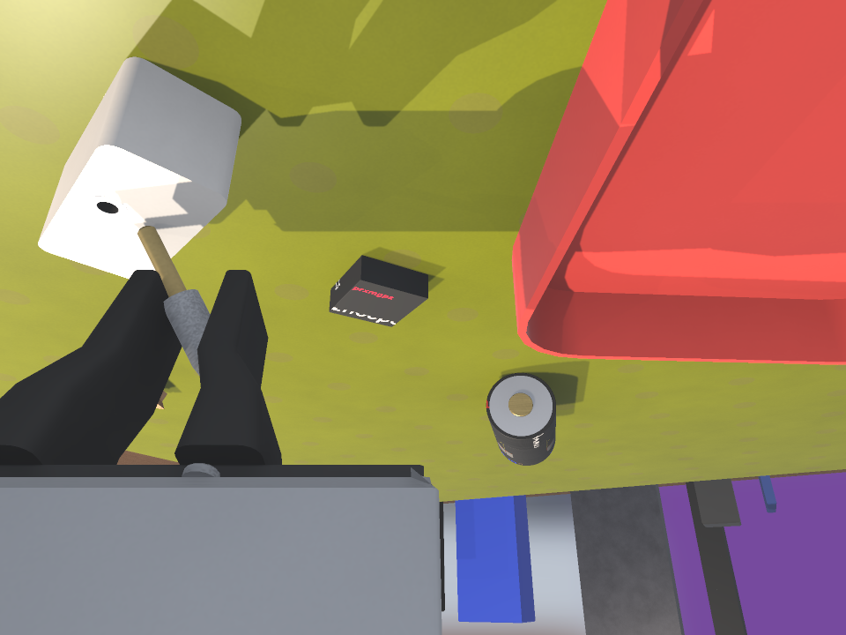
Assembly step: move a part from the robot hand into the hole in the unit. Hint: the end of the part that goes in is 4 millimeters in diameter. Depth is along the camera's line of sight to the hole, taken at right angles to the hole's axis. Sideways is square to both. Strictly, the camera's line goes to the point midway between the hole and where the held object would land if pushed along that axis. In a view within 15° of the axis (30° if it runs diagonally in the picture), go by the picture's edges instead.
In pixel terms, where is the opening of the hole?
(107, 207)
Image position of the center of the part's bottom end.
(145, 229)
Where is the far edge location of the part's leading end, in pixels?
(144, 232)
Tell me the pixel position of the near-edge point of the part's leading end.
(146, 225)
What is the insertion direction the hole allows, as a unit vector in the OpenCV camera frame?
[0.00, -0.90, 0.44]
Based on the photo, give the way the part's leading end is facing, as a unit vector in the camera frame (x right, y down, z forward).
[-0.48, -0.87, 0.11]
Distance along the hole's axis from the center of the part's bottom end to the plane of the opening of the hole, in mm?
0.9 mm
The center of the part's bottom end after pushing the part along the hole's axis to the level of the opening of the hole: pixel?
(146, 225)
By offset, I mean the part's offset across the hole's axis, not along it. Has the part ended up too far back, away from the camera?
Yes
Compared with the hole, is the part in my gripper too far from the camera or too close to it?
It's too far from the camera.
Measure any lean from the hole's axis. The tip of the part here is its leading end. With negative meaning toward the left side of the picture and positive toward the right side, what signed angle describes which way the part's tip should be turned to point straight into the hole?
+34°
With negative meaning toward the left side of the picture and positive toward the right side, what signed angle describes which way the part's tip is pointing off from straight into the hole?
-34°
